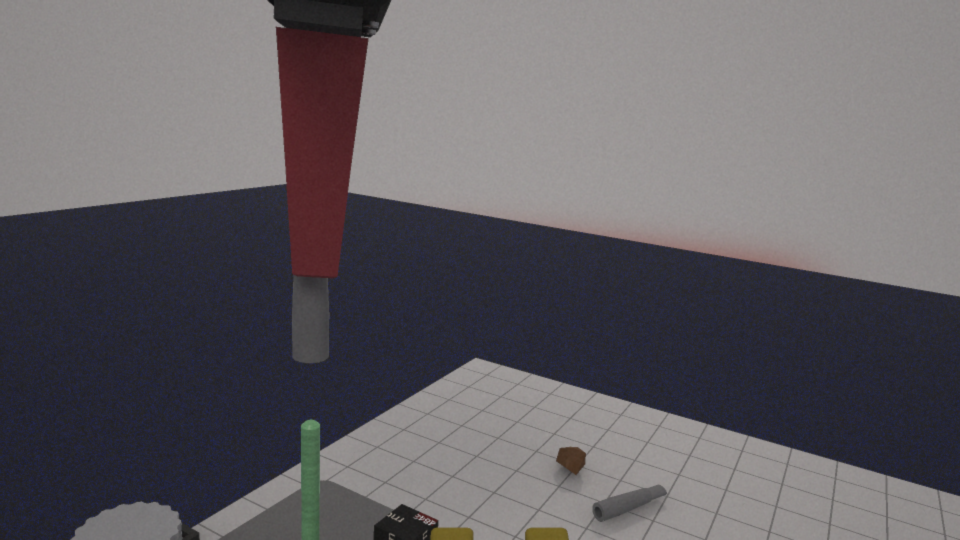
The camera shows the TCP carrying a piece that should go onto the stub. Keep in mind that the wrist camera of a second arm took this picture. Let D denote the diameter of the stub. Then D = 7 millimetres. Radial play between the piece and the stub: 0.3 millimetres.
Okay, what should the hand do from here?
It's lined up and straight, so slide it straight on.
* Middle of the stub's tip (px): [310, 422]
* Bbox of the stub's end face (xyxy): [304, 419, 316, 425]
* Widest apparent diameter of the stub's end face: 12 px
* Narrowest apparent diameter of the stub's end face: 5 px
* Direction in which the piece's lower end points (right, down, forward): [-0.06, 0.96, 0.26]
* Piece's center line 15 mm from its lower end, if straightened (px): [310, 318]
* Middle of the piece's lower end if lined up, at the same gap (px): [310, 356]
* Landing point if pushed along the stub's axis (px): [310, 422]
